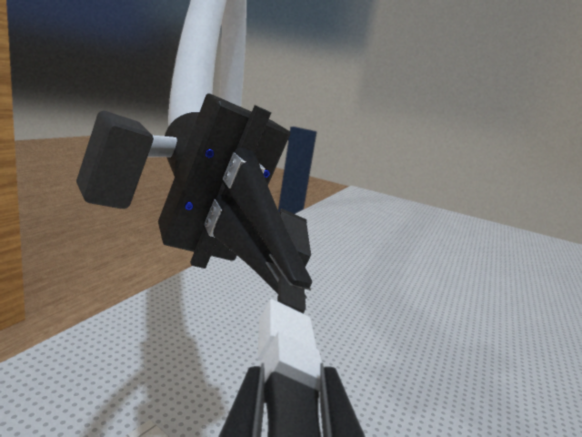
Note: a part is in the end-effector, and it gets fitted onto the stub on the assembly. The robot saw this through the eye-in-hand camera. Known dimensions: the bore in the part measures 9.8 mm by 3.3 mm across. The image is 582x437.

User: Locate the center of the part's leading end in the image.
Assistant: [284, 318]
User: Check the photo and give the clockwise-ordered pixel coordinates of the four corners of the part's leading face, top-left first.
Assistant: [270, 298], [311, 317], [298, 338], [258, 319]
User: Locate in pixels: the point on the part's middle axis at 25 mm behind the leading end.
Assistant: [288, 362]
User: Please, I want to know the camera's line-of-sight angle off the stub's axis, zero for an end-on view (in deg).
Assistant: 27 degrees
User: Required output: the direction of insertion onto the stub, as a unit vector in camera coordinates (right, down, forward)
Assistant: [0.00, -0.26, 0.97]
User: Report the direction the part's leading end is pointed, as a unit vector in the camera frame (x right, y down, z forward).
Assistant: [-0.05, -0.23, 0.97]
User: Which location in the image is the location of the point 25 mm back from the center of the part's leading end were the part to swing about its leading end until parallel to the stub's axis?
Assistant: [284, 365]
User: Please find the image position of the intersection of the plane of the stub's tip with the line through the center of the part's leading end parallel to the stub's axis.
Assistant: [285, 305]
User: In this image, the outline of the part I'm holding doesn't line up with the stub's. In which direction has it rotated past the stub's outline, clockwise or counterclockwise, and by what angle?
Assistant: Clockwise, 4°.
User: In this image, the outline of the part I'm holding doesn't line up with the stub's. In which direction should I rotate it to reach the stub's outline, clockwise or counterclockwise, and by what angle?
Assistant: Counterclockwise, 4°.
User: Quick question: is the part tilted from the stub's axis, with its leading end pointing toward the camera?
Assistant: no
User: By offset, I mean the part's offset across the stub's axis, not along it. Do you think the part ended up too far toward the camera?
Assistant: Yes
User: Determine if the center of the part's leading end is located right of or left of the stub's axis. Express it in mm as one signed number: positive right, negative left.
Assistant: -2.2
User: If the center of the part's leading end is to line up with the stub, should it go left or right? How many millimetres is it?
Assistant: right, 2.2 mm
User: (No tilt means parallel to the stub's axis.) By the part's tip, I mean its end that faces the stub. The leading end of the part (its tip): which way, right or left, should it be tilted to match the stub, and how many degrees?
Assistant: Right, 3°
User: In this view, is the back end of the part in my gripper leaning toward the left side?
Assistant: No
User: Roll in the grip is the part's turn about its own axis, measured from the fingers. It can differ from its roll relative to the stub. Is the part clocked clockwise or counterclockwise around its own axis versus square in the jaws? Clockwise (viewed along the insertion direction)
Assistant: clockwise
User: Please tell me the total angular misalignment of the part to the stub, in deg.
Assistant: 3 degrees
